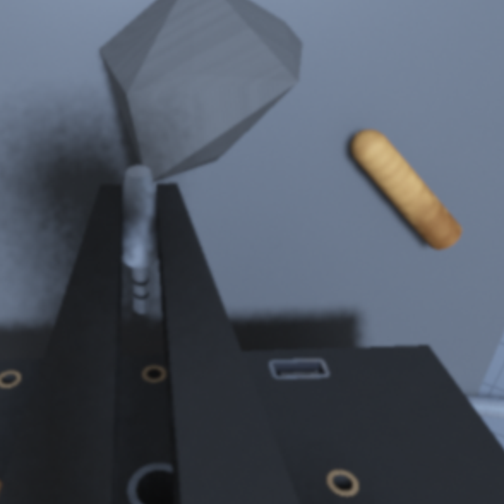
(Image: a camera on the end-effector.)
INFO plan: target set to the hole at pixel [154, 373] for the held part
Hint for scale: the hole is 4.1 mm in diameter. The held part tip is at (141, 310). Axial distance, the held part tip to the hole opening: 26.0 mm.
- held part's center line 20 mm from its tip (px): (139, 233)
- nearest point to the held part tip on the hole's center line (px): (151, 278)
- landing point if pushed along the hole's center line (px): (145, 413)
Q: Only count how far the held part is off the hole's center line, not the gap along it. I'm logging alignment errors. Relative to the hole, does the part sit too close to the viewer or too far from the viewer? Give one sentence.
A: It sits too close to the viewer.
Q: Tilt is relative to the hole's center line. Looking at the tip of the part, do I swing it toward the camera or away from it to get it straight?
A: Toward
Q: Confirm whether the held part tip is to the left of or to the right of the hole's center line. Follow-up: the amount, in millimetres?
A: left, 2.5 mm
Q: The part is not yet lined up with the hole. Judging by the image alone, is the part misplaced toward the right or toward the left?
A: Toward the left
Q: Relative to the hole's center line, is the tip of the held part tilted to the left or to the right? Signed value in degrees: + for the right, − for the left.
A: -1
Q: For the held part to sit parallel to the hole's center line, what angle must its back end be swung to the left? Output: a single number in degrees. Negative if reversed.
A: +1
